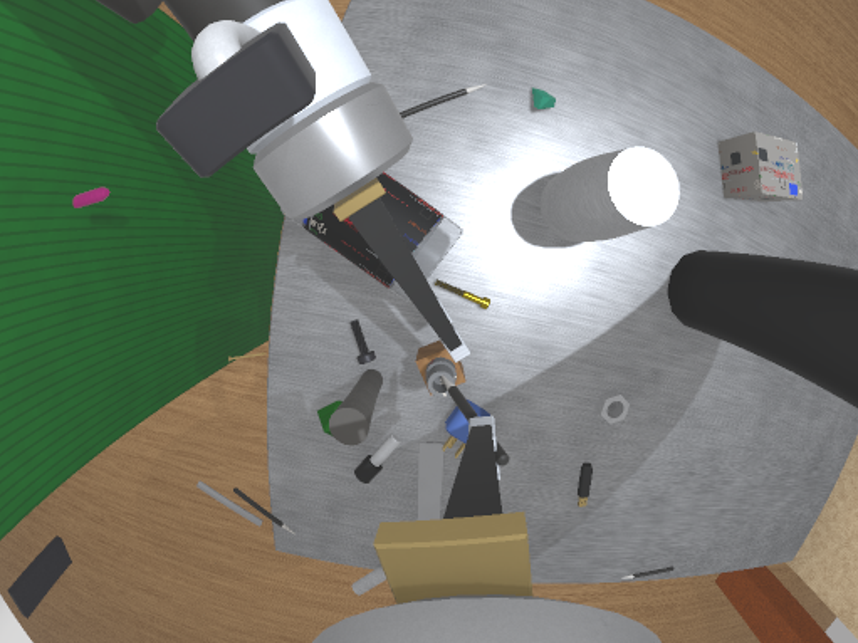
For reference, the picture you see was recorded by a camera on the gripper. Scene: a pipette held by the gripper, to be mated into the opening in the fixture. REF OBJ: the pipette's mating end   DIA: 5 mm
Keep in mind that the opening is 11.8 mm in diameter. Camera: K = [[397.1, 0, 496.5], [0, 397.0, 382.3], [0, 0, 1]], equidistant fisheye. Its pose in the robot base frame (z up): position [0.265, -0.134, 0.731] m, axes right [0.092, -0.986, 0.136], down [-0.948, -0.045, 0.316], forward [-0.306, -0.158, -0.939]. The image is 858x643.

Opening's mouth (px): (441, 384)
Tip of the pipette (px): (442, 375)
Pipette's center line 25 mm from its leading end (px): (457, 397)
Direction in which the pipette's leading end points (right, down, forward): [-0.42, -0.45, 0.79]
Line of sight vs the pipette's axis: 32 degrees
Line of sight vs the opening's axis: 19 degrees
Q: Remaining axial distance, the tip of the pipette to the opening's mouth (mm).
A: Unclear at this size: about 24 to 51 mm. A closer look would settle it.
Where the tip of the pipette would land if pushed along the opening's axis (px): (442, 360)
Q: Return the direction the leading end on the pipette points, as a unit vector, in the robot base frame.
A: [0.15, 0.31, -0.94]
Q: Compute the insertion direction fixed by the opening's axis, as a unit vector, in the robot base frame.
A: [0.00, 0.00, -1.00]
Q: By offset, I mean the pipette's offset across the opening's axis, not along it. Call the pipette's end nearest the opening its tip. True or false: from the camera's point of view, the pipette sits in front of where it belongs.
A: True
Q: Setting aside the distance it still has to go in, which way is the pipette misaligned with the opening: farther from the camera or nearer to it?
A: Nearer
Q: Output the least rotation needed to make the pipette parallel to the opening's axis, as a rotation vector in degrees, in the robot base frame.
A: [-18, 9, 0]
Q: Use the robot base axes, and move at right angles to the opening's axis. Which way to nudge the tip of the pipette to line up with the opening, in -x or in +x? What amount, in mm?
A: 16.5 mm -x
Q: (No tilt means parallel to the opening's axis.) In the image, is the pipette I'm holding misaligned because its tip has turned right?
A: No
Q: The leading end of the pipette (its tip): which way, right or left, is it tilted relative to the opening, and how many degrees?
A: Left, 17°
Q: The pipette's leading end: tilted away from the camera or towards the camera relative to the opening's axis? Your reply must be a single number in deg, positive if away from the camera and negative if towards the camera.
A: -10
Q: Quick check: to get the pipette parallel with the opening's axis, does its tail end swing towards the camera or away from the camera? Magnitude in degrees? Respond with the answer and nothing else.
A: 10 degrees towards
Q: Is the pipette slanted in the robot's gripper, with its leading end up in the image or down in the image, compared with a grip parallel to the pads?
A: Up
